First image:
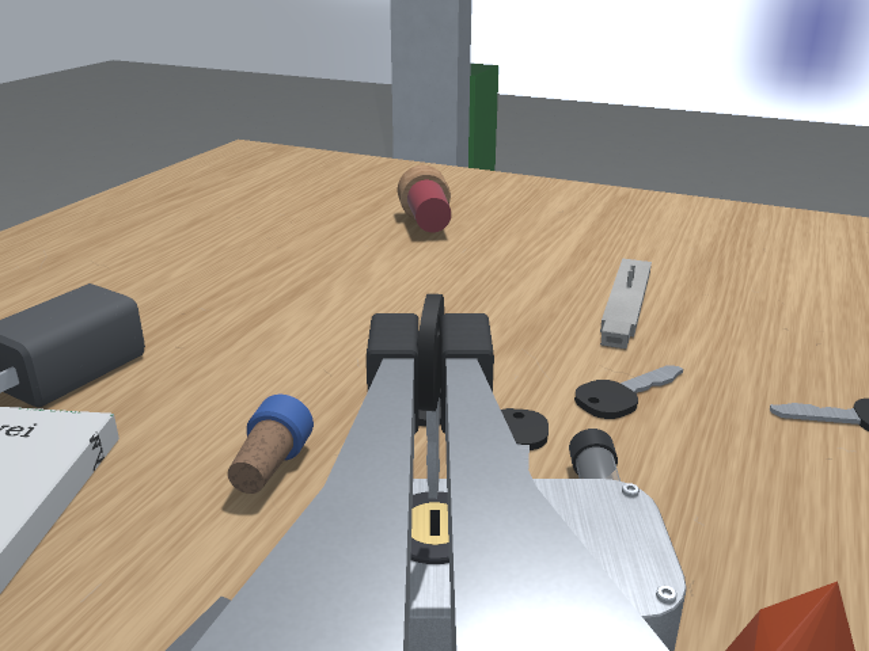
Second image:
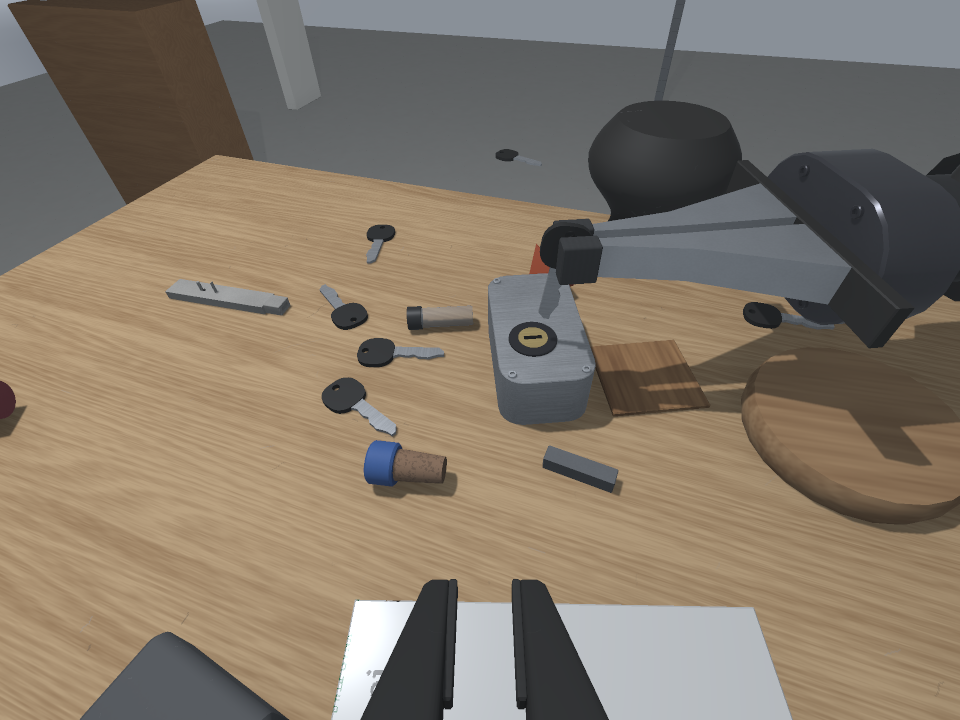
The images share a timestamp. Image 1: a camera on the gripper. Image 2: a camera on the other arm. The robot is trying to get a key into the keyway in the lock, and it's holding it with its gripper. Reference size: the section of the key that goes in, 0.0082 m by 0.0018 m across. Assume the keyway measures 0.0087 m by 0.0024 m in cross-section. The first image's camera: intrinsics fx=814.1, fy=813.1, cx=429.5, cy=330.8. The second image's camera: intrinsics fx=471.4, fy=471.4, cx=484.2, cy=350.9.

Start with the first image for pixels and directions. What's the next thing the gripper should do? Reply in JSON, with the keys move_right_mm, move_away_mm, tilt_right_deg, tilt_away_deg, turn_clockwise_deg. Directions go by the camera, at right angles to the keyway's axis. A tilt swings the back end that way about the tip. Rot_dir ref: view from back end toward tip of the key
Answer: {"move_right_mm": 0.3, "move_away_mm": 5.3, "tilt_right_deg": 1, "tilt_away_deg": 8, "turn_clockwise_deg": -7}
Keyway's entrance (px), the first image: [434, 522]
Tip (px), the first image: [433, 494]
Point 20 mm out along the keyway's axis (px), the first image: [435, 450]
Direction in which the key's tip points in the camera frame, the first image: [0.01, 0.82, 0.58]
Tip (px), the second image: [546, 317]
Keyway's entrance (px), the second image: [533, 337]
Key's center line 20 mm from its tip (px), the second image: [555, 282]
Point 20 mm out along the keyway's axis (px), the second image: [535, 305]
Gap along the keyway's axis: 12.5 mm
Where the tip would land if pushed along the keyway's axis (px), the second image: [544, 337]
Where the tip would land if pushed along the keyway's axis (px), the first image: [433, 538]
